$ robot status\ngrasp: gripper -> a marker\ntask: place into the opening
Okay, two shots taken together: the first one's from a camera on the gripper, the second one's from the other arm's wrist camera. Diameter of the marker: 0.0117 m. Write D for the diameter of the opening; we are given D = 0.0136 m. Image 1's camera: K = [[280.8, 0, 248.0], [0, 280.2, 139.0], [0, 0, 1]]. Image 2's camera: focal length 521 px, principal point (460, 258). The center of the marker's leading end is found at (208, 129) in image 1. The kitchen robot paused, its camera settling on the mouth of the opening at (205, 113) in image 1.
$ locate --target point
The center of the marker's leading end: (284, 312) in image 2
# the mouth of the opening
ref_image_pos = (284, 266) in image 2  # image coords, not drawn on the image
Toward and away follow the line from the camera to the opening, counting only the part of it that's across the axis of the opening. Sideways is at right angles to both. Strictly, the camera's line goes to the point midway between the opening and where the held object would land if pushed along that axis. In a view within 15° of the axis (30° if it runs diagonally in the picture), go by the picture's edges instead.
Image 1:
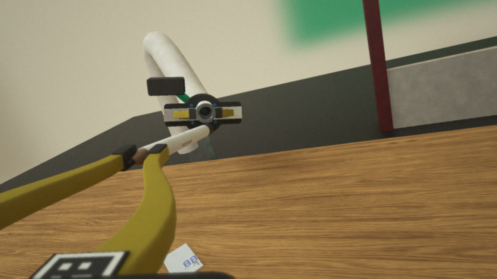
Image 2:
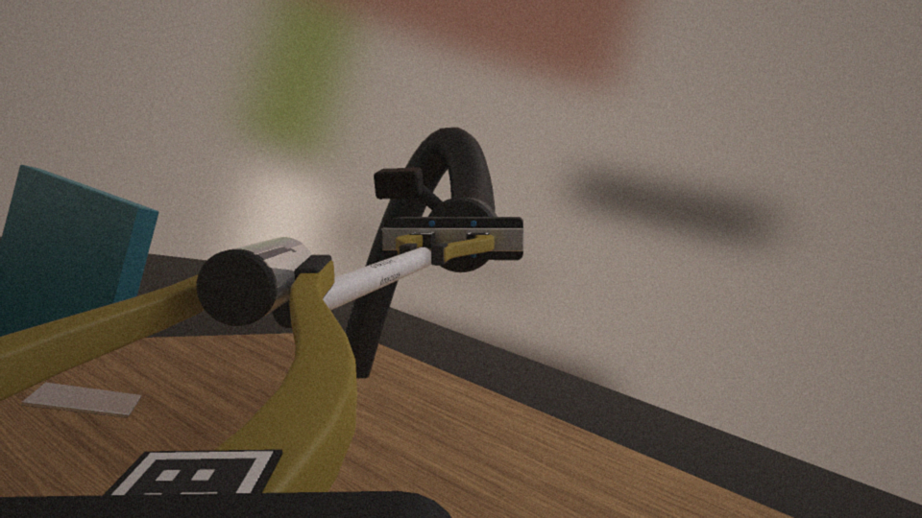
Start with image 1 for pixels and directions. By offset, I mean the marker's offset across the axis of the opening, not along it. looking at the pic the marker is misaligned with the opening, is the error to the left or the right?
to the right
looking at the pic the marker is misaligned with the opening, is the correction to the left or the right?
to the left
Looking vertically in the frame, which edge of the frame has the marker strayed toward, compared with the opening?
The bottom edge
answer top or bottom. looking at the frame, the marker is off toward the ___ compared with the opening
bottom
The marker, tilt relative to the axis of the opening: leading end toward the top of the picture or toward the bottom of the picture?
Down
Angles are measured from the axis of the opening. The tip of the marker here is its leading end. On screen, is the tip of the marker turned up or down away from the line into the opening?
down
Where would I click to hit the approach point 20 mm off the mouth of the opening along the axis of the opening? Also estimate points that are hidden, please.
(206, 115)
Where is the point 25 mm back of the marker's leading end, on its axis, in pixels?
(200, 132)
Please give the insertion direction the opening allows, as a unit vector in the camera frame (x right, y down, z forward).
[-0.18, -0.20, 0.96]
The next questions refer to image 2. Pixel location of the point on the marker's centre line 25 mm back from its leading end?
(324, 296)
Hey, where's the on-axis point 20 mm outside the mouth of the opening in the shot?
(301, 259)
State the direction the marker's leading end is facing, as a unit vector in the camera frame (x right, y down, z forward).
[-0.32, 0.16, -0.94]
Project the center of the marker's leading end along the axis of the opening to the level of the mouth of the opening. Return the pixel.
(282, 313)
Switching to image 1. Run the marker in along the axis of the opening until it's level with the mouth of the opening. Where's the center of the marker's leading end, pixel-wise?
(208, 128)
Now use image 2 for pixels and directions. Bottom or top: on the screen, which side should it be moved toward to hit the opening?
top
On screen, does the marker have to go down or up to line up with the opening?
Up
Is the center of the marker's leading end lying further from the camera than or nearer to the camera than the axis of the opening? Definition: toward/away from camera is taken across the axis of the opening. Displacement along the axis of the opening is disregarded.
Further
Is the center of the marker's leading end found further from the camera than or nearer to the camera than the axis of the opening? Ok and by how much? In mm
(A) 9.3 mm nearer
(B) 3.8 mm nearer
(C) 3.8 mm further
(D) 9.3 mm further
D
